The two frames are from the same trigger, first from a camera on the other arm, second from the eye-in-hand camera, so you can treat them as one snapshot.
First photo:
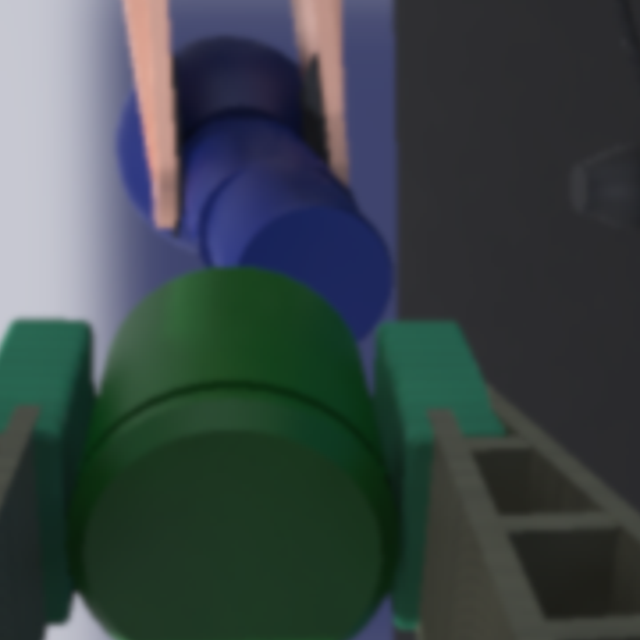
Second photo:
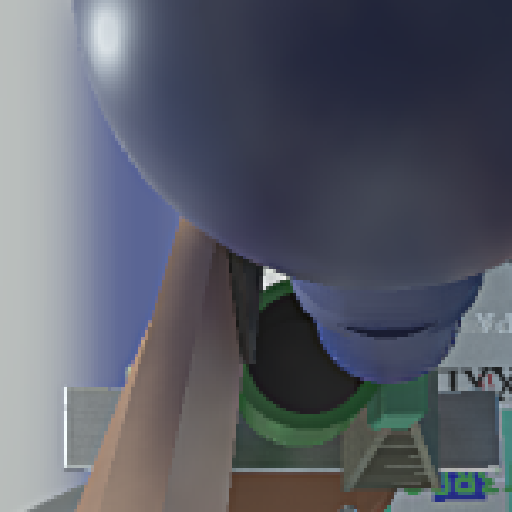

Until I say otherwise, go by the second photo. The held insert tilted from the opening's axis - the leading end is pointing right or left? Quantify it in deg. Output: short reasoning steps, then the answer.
Leading end at [388, 313]
50 mm back along its center line: [385, 191]
If it were straight, that would be at [448, 213]
The difference has a component of 62.1 px left
At about 9.66 px/mm, that's 62.1 / 9.66 = 6.4 mm
Its tail end leans asin(6.4 / 50) = 7° that way, so its leading end points right
Answer: Right, 7 degrees
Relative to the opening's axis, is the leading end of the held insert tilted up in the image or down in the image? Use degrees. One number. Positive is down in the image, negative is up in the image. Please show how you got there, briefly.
Leading end at [388, 313]
50 mm back along its center line: [385, 191]
If it were straight, that would be at [448, 213]
The difference has a component of 21.4 px up in the image
At about 9.32 px/mm, that's 21.4 / 9.32 = 2.3 mm
Its tail end leans asin(2.3 / 50) = 3° that way, so its leading end points down in the image
Answer: 3
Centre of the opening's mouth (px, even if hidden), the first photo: [233, 390]
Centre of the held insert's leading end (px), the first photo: [313, 284]
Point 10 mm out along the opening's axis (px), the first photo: [234, 351]
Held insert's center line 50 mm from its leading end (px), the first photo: [255, 194]
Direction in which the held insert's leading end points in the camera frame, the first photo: [0.12, 0.24, -0.96]
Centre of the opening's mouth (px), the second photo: [308, 352]
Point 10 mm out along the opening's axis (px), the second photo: [311, 341]
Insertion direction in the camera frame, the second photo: [-0.09, 0.32, 0.94]
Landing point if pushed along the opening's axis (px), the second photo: [365, 352]
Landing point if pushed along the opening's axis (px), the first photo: [331, 390]
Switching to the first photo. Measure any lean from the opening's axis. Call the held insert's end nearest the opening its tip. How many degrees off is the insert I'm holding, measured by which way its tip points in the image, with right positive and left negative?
8°
